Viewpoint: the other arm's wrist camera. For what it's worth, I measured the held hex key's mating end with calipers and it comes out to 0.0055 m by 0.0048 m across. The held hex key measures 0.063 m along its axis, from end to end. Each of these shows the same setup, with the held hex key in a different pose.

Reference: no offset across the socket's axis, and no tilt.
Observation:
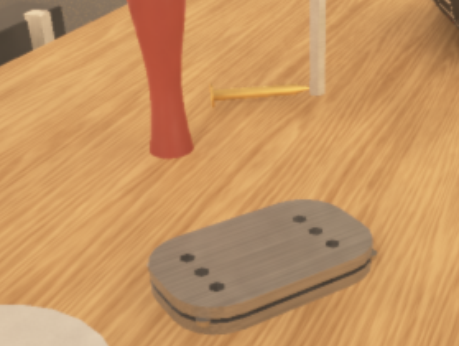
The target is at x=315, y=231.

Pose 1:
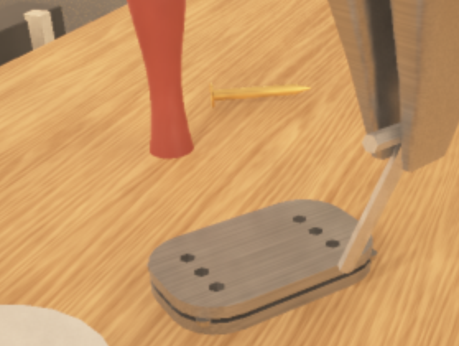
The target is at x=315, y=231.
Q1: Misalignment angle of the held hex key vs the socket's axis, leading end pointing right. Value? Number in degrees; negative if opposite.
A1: -18.1
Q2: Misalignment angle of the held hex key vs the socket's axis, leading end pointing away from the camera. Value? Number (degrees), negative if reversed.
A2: +10.0
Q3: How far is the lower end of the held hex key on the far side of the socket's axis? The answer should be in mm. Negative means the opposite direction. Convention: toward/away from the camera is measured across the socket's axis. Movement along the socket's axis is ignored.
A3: -25.8
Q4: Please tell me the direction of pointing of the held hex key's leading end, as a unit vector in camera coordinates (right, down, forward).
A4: [-0.28, 0.70, 0.66]

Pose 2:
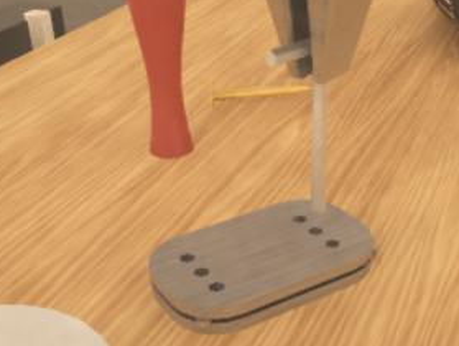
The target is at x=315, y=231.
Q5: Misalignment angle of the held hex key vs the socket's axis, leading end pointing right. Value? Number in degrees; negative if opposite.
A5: 0.0
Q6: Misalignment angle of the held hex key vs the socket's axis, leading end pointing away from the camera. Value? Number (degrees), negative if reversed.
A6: 0.0
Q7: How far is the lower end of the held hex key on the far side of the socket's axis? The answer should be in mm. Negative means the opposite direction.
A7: -3.7
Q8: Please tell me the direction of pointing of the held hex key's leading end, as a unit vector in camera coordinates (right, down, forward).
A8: [0.02, 0.84, 0.54]

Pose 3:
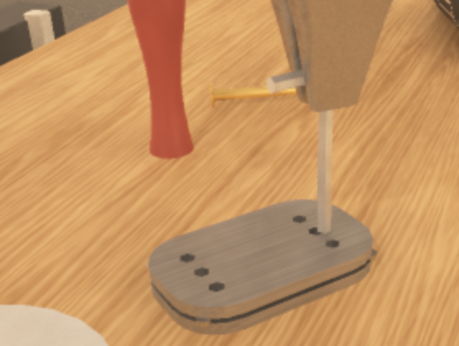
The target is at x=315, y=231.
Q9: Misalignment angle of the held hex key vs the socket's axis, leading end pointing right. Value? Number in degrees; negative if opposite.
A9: +0.2
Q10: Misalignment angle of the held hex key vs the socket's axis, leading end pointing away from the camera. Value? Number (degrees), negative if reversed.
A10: +0.3
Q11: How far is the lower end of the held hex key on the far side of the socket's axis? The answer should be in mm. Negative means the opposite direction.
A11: -1.3
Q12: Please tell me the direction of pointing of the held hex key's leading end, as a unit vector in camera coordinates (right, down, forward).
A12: [0.02, 0.84, 0.54]

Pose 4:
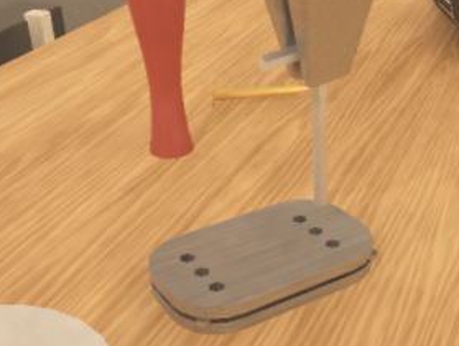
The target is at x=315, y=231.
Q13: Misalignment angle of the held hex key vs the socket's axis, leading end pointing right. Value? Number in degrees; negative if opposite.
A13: +1.5
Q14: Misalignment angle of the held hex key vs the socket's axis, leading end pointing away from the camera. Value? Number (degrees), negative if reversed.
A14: +5.7
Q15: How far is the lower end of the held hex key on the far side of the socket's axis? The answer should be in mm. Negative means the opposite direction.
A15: +1.2
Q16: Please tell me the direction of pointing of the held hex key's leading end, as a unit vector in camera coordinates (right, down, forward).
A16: [0.05, 0.79, 0.62]

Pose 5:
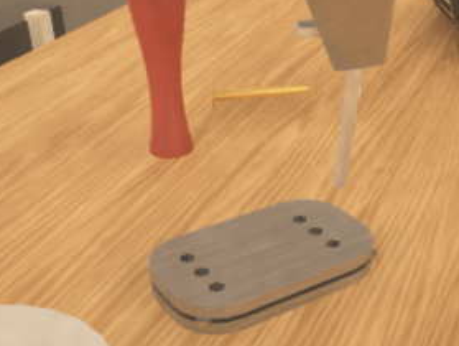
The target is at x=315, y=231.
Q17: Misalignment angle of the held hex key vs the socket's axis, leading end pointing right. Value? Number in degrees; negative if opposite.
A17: -4.9
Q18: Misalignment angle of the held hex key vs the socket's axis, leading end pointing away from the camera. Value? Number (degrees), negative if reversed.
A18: +6.2
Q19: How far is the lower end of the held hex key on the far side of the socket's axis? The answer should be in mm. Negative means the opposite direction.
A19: +7.4
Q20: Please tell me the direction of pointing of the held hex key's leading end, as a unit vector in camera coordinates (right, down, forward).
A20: [-0.06, 0.78, 0.63]

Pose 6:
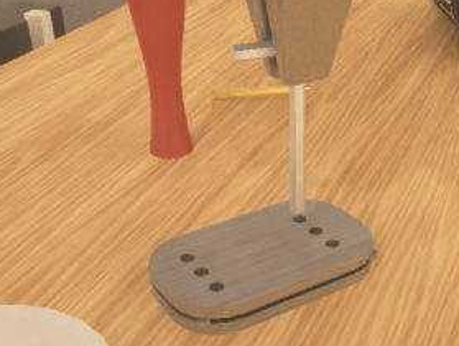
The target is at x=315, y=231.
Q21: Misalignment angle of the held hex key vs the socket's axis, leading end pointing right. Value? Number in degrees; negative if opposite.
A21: 0.0
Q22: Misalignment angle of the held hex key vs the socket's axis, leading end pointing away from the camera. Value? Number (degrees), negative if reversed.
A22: 0.0
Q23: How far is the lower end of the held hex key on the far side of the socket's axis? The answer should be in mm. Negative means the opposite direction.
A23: -4.0
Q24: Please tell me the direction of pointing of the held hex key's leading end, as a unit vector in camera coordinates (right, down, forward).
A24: [0.02, 0.84, 0.54]

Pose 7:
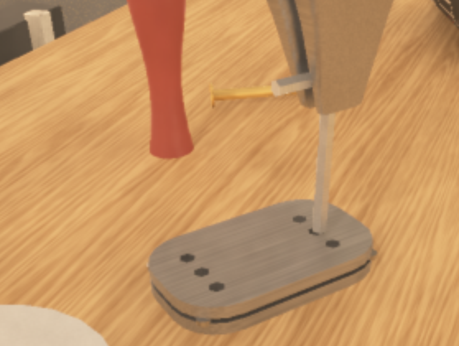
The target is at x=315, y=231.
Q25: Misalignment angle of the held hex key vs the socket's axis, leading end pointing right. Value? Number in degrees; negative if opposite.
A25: -2.8
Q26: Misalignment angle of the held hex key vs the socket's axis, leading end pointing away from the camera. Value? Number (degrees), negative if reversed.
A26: +3.1
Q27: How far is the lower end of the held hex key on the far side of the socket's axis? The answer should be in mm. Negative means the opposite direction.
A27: -1.9
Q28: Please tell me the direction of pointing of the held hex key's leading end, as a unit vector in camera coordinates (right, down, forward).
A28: [-0.03, 0.81, 0.58]
